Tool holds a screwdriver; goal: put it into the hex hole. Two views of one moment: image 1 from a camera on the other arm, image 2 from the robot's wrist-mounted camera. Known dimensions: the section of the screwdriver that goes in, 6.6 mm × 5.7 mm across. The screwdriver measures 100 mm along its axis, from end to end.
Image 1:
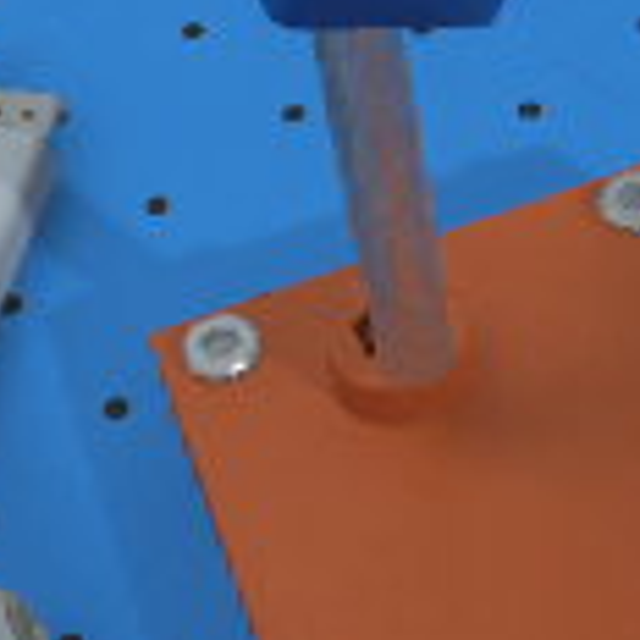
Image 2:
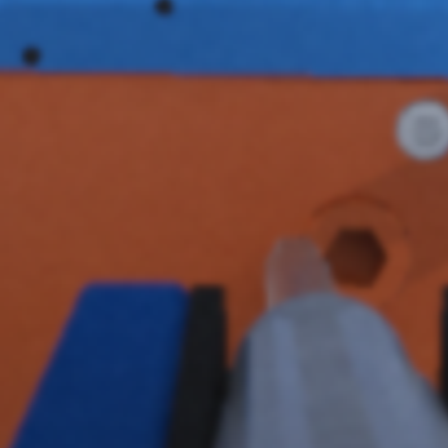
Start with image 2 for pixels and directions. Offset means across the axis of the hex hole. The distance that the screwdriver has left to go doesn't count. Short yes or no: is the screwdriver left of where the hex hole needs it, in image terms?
Yes
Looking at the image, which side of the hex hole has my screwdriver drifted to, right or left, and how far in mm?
Left, 6.6 mm
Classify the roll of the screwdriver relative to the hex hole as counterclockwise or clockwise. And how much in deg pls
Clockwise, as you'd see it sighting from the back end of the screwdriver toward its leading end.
1° counterclockwise
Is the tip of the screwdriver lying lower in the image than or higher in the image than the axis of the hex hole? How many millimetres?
0.0 mm
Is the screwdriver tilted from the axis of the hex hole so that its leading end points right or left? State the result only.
Left
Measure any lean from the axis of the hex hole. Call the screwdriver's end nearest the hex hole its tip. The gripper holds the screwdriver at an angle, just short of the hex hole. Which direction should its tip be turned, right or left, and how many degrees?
Right, 4 degrees
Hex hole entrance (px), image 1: (394, 327)
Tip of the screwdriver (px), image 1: (417, 362)
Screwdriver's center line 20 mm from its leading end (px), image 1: (386, 196)
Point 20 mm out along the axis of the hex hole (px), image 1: (368, 176)
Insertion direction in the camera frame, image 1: [-0.01, 0.70, 0.71]
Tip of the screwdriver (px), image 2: (294, 262)
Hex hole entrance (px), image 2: (355, 258)
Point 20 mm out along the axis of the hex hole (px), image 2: (359, 294)
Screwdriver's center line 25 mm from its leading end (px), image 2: (305, 312)
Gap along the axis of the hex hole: 3.2 mm
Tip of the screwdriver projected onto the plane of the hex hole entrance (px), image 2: (295, 257)
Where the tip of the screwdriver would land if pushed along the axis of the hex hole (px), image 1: (420, 384)
